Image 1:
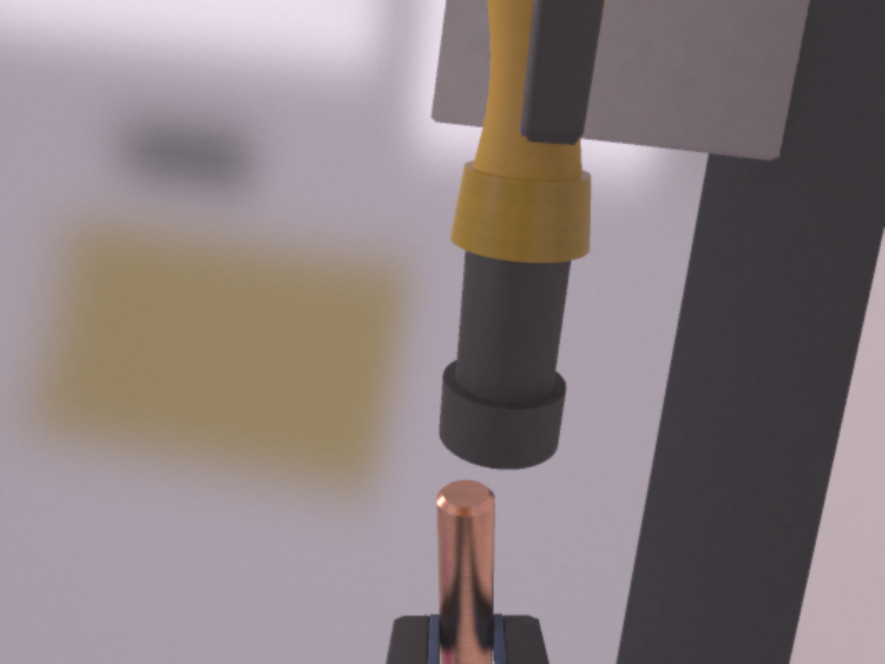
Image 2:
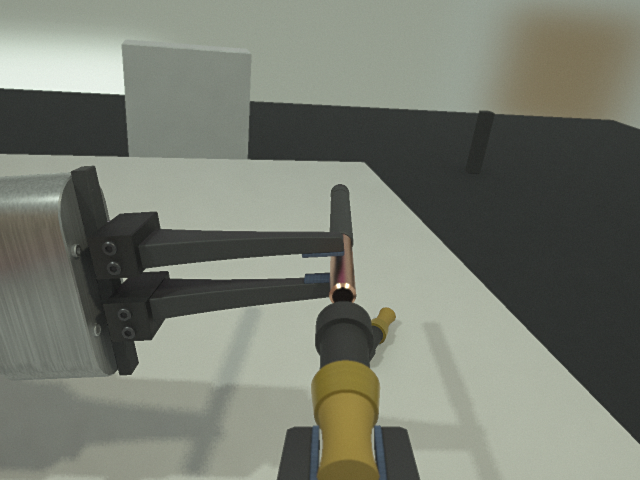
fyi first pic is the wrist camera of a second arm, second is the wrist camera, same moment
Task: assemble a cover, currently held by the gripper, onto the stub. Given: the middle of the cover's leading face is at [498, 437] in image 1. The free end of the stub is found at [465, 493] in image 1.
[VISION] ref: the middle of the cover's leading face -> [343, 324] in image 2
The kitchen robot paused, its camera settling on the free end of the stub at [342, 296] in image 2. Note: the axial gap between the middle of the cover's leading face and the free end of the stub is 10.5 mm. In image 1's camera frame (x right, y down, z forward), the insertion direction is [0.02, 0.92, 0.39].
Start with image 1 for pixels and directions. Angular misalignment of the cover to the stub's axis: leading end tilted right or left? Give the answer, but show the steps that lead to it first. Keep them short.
Leading end at [498, 437]
30 mm back along its center line: [518, 250]
If it were straight, that would be at [501, 250]
The difference has a component of 17.1 px right
At about 7.22 px/mm, that's 17.1 / 7.22 = 2.4 mm
Its back end leans asin(2.4 / 30) = 5° that way, so its leading end points left
Final answer: Left
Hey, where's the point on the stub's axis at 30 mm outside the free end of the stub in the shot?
[465, 320]
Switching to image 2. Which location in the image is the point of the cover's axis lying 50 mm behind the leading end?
[346, 441]
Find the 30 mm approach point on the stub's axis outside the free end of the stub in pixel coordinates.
[344, 342]
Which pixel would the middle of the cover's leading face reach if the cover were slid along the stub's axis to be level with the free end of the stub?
[343, 309]
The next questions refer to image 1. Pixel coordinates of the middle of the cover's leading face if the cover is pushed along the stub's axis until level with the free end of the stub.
[497, 493]
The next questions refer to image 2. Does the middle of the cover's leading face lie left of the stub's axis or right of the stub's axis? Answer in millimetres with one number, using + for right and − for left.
0.0
